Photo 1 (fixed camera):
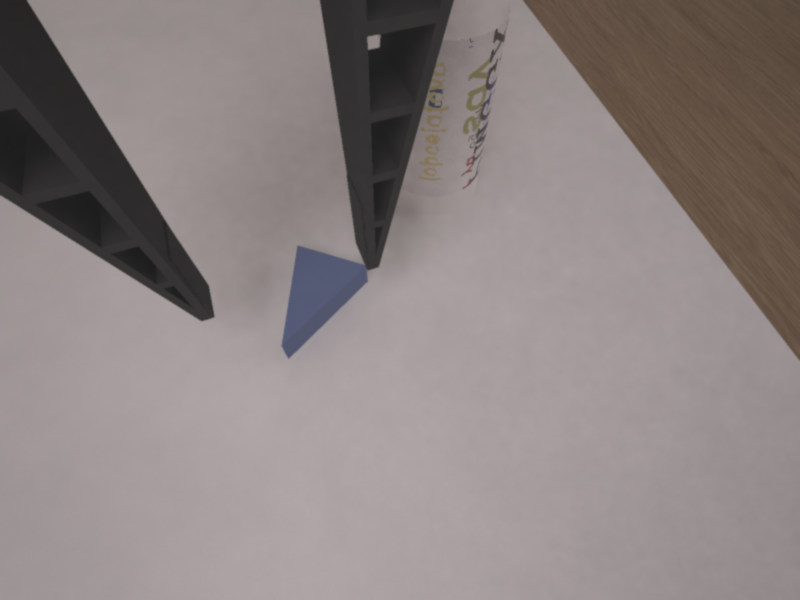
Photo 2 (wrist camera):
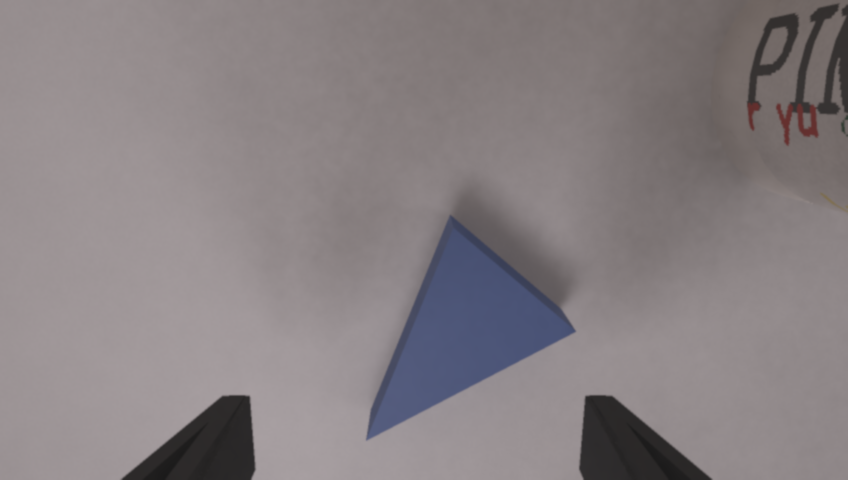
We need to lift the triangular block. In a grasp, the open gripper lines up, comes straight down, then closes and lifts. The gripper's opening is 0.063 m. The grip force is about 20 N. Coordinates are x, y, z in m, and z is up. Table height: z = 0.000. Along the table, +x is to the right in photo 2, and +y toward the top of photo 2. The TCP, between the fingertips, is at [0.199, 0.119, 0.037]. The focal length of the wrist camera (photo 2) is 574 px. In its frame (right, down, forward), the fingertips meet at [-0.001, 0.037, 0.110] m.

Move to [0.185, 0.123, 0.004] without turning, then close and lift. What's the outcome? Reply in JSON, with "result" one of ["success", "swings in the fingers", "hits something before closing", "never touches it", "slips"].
{"result": "hits something before closing"}

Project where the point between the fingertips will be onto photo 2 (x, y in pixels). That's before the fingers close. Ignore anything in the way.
[363, 341]

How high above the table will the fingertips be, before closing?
0.004 m

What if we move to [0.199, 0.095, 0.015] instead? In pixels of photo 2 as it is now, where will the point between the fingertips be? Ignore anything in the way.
[418, 468]

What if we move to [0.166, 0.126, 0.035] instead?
[247, 394]

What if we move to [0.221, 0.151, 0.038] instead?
[545, 270]
